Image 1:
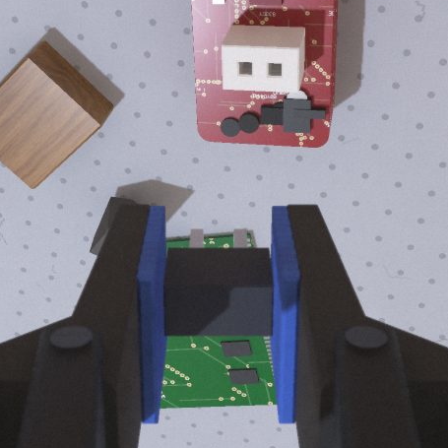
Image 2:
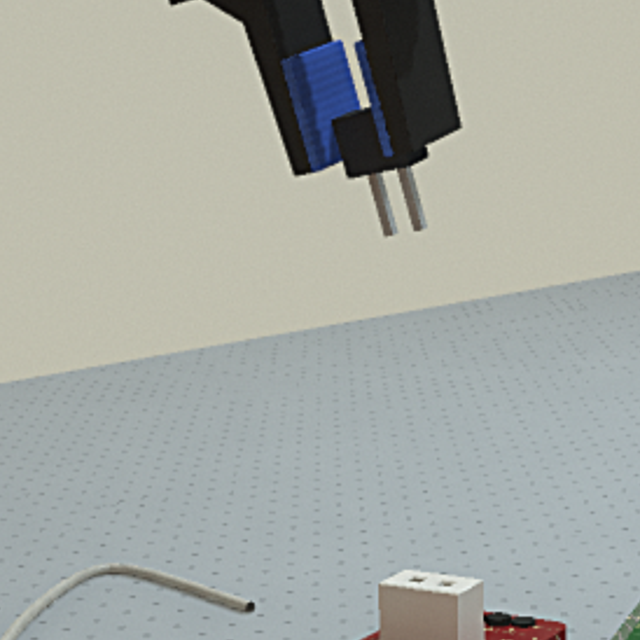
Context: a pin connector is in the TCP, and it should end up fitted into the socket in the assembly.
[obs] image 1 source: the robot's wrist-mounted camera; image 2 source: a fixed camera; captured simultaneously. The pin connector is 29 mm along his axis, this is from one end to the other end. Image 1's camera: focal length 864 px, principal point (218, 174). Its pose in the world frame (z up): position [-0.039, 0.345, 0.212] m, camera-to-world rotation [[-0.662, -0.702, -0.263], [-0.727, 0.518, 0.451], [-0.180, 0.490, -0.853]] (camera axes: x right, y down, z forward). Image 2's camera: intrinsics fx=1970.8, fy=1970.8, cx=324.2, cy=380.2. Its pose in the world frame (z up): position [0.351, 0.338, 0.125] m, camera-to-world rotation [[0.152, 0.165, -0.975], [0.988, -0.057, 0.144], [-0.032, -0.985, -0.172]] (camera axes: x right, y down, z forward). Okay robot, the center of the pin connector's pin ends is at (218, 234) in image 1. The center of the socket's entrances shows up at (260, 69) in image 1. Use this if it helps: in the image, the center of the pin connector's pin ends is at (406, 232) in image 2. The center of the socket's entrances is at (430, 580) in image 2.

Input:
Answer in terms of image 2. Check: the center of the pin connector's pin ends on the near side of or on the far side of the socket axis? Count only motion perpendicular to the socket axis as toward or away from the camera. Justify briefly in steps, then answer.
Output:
Image 2: tip at (406, 232), socket at (430, 580)
Image 1: tip at (218, 234), socket at (260, 69)
Let g be the gap along the axis, d the offset away from image 2's camera, and s the offset to the right in image 2
s ≈ -3.7 mm
In image 2 it looks 79.1 mm out along the axis: 0.96 g + 0.27 d = 79.1
In image 1 it looks 3.2 mm across the axis (right is positive): 0.74 d - 0.67 s = 3.2
Solving: g = 82.1 mm, d = 1.0 mm
Answer: far side
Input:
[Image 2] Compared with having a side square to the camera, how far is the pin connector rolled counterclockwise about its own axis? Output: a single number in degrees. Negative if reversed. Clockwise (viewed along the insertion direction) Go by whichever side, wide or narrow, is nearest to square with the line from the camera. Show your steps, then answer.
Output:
Across its tip, its midline runs from (387, 235) to (425, 228)
Square to the camera, that would run from (384, 238) to (428, 226)
So it's rolled about 32° clockwise
Answer: -32
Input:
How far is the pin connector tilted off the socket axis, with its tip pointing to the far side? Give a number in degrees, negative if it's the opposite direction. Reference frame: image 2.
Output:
3
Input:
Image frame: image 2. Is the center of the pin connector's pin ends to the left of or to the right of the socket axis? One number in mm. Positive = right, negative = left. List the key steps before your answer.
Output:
Tip at (406, 232), socket at (430, 580)
Gap along the axis ≈ 81.9 mm
Pushed straight in, it lands at (414, 580)
Its miss has a component of 16.0 px left
Scale that way ≈ 4.27 px/mm
Offset = 16.0 / 4.27 = 3.7 mm
Answer: -3.7
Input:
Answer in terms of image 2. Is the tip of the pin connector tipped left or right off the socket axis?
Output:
right
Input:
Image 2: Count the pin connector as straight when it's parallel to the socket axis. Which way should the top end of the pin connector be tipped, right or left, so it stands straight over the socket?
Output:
It should be tipped right.
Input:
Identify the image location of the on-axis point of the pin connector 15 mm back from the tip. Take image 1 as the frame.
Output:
(218, 270)
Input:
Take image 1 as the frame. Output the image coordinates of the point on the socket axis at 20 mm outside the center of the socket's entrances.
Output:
(248, 100)
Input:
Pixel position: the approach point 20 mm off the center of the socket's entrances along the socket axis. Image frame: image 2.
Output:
(428, 497)
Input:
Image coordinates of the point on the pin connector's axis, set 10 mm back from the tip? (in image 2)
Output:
(394, 190)
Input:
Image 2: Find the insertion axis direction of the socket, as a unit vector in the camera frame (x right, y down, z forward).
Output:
[0.03, 0.98, 0.17]
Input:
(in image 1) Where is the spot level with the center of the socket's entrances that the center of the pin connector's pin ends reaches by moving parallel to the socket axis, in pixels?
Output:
(273, 66)
